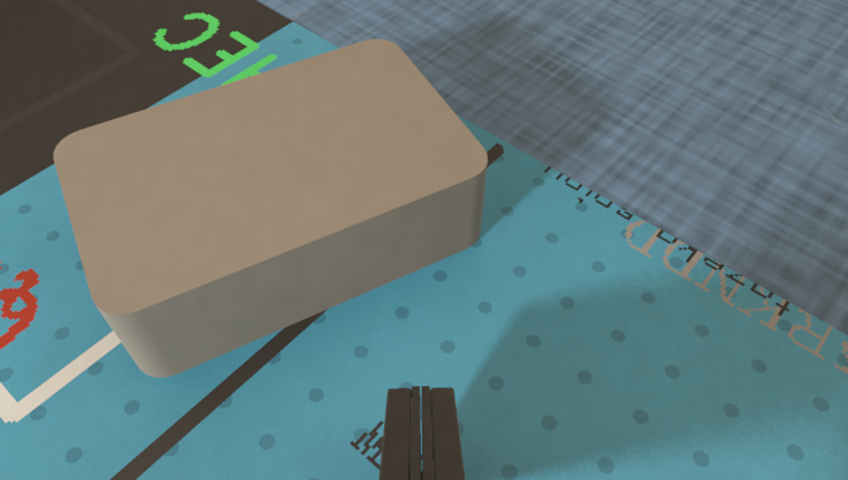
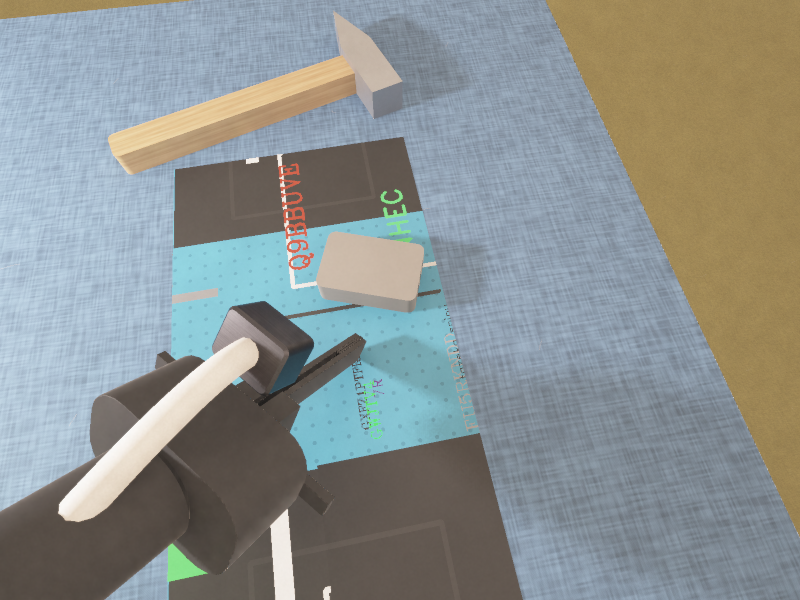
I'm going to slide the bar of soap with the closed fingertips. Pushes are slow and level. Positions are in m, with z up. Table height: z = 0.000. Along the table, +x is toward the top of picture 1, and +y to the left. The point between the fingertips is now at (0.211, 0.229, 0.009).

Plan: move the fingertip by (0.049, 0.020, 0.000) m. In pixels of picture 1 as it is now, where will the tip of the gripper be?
(330, 218)

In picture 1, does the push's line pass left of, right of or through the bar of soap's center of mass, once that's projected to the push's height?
Right of it

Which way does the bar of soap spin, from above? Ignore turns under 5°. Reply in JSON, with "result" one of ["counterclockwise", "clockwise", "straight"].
{"result": "counterclockwise"}

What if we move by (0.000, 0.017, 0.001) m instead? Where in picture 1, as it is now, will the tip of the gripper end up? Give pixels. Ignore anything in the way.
(319, 439)
